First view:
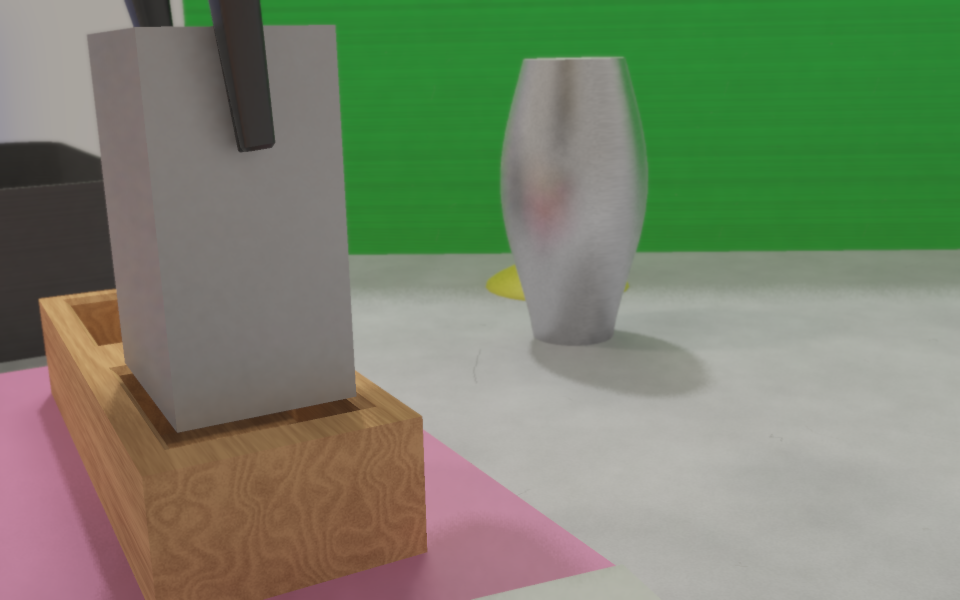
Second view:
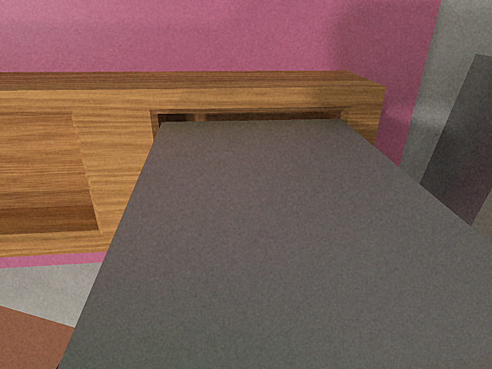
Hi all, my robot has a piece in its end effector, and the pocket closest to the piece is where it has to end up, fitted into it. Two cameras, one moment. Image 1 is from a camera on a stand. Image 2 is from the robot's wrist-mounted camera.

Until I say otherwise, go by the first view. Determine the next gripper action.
It's lined up and straight, so push it straight in.
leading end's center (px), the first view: [233, 378]
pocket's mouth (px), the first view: [234, 385]
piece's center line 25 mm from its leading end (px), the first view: [224, 280]
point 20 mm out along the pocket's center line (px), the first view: [227, 308]
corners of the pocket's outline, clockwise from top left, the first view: [118, 368], [279, 342], [365, 405], [172, 445]
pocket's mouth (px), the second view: [251, 174]
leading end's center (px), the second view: [252, 177]
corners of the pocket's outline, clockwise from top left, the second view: [156, 115], [343, 112], [326, 221], [170, 229]
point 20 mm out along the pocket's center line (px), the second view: [258, 203]
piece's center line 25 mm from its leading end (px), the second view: [262, 216]
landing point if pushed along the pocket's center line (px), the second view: [251, 174]
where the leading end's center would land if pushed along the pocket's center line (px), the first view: [234, 386]
